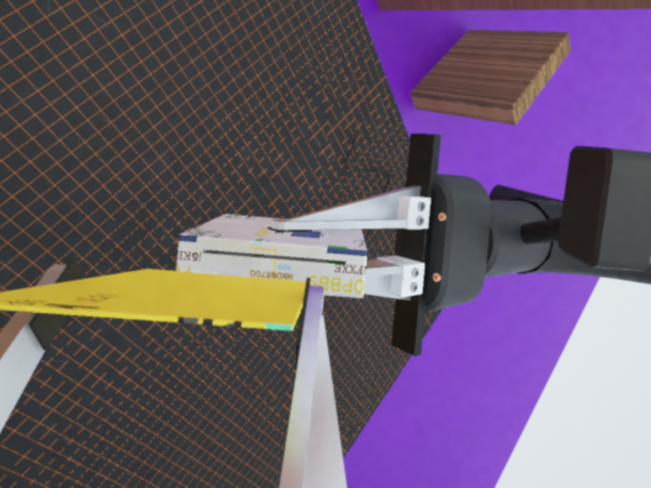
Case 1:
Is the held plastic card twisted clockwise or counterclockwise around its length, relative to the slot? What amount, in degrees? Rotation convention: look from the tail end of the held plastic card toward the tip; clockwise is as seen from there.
0 degrees
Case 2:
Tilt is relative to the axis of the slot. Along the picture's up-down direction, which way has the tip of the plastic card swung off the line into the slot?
Downward
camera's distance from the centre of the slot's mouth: 19.3 cm
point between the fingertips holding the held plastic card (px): (194, 280)
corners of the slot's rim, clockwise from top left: (205, 249), (343, 260), (343, 264), (204, 253)
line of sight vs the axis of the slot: 13 degrees
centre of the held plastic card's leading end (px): (230, 276)
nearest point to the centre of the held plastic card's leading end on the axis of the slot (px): (265, 270)
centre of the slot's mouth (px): (274, 257)
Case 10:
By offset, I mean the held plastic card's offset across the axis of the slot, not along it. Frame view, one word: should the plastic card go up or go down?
up
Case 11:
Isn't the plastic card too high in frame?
No
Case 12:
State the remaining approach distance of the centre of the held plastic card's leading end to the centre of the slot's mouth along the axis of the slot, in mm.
Hard to tell when looking along the axis: probably 8 to 28 mm. A look from the side would help.
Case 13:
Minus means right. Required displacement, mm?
-11.6 mm
